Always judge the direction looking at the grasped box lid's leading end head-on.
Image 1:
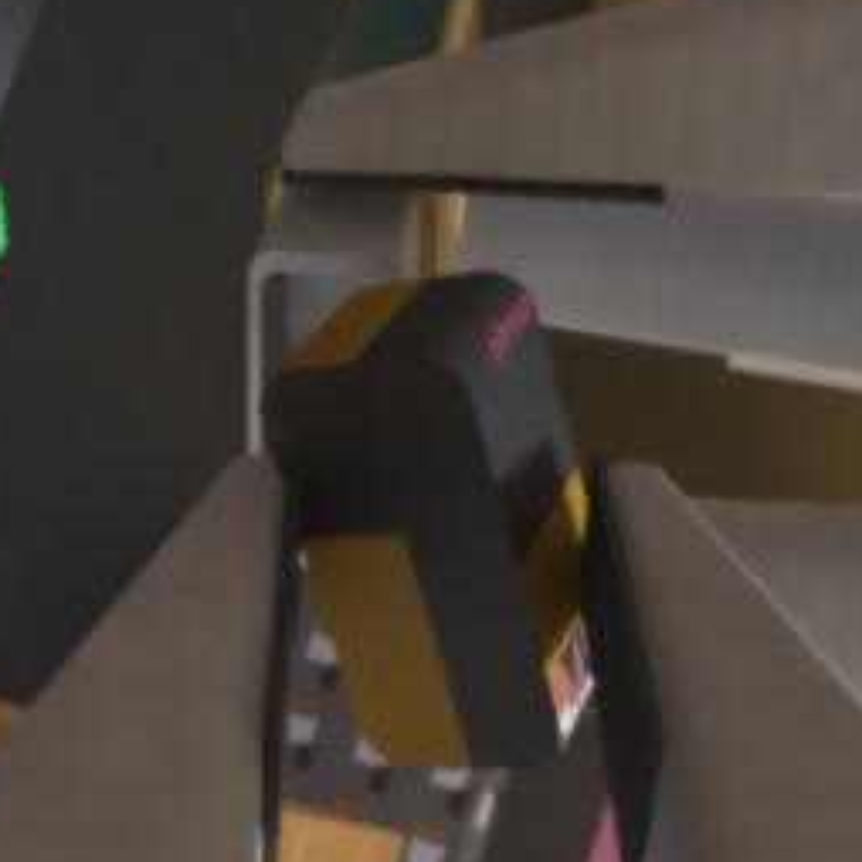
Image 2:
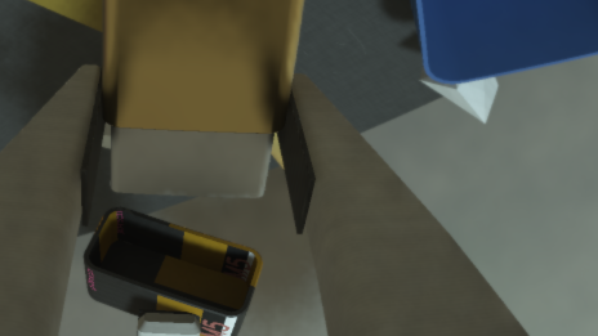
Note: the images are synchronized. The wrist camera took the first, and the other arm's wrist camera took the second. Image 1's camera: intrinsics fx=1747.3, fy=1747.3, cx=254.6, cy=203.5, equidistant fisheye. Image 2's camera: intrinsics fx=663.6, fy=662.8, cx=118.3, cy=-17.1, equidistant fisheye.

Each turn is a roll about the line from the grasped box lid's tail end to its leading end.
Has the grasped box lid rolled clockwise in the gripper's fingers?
yes

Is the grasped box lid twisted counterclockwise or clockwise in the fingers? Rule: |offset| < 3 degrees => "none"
clockwise
